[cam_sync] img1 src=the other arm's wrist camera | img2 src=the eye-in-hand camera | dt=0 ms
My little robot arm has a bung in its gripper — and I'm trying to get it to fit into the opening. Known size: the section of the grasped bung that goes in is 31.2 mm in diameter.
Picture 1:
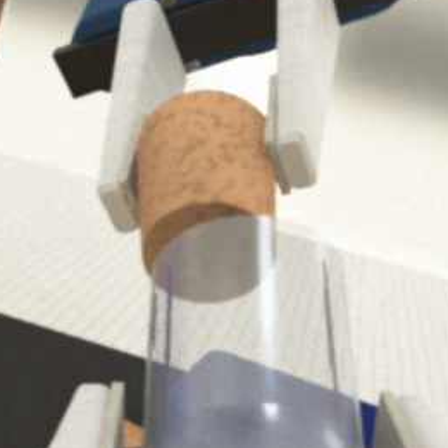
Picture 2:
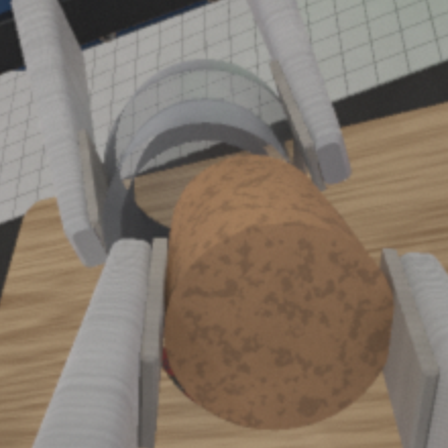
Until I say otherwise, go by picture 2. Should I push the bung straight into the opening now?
Not yet. Swing the bung's rear end 4° left and 9° toward the top of the picture, pivoting on its leading end. Shift the bung 7.8 mm left and 1.0 mm toward the bottom of the picture. Then guide it straight in.
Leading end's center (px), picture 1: (208, 255)
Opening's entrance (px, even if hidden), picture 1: (246, 279)
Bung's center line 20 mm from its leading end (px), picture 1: (207, 196)
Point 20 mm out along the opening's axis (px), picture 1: (244, 205)
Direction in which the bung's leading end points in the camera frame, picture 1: [-0.03, 0.73, -0.68]
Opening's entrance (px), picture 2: (205, 225)
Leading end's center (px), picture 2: (249, 229)
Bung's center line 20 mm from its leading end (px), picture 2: (263, 276)
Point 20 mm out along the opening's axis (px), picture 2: (205, 252)
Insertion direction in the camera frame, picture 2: [0.04, -0.20, 0.98]
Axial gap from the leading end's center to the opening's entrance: 7.3 mm
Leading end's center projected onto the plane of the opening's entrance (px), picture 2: (247, 220)
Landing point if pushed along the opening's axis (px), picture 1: (208, 283)
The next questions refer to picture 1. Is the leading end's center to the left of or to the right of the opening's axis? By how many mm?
7.7 mm left
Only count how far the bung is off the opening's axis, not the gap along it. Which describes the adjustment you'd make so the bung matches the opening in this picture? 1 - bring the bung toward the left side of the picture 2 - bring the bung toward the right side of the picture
2
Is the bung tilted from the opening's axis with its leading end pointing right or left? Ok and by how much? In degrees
1° right
